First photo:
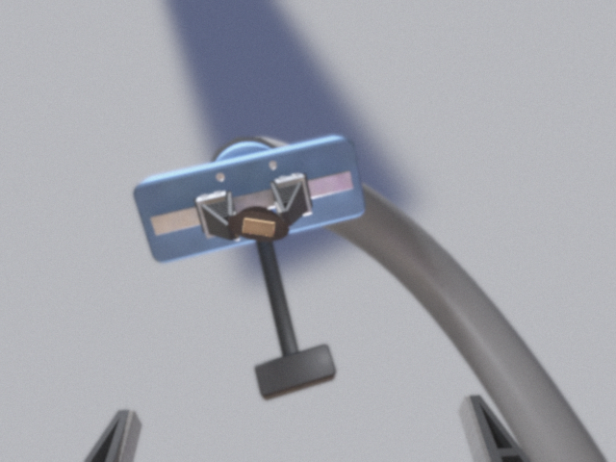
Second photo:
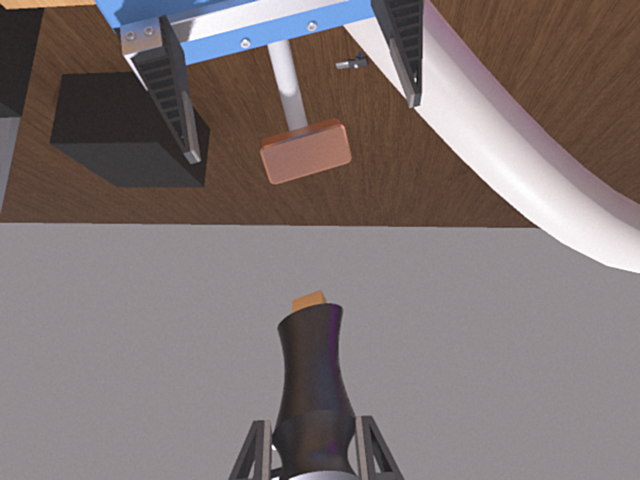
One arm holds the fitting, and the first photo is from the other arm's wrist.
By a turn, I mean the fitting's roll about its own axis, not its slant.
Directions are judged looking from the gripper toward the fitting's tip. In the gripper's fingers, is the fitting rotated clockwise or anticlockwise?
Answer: Anticlockwise
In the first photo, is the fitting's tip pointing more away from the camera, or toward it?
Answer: Toward
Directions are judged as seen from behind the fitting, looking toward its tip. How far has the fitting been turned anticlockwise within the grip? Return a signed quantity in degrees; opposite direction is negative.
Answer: 22
